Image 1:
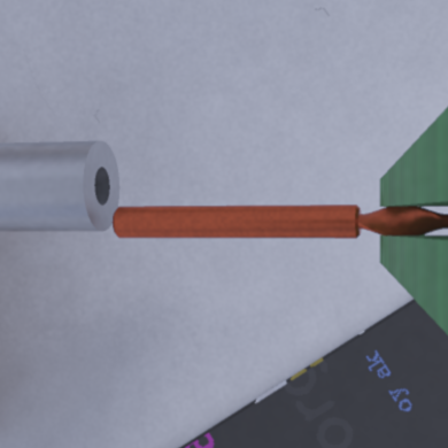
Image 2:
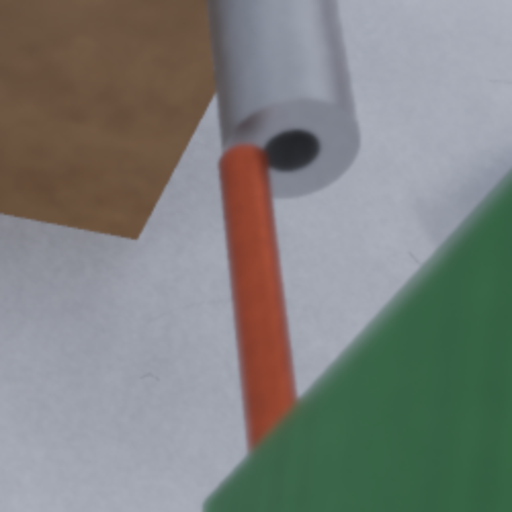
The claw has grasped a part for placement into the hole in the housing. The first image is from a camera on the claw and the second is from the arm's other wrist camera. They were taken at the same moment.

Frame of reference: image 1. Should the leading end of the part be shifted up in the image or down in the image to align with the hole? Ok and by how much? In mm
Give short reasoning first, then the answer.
Leading end at (117,222), hole at (102,186)
Gap along the axis ≈ 1.5 mm
Pushed straight in, it lands at (103,222)
Its miss has a component of 36.2 px down in the image
Scale that way ≈ 10.11 px/mm
Offset = 36.2 / 10.11 = 3.6 mm
So: Up, 3.6 mm
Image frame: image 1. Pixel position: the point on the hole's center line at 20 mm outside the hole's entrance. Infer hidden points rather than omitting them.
(301,183)
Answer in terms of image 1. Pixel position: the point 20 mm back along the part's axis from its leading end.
(317,221)
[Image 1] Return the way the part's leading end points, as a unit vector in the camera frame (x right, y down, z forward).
[-0.98, 0.00, 0.20]
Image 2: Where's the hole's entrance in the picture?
(291,151)
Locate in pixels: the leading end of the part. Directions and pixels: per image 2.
(242,158)
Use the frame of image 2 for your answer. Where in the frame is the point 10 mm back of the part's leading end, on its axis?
(256,279)
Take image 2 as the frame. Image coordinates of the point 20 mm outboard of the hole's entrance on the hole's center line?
(325,400)
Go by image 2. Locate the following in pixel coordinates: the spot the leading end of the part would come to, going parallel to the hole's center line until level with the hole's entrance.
(240,141)
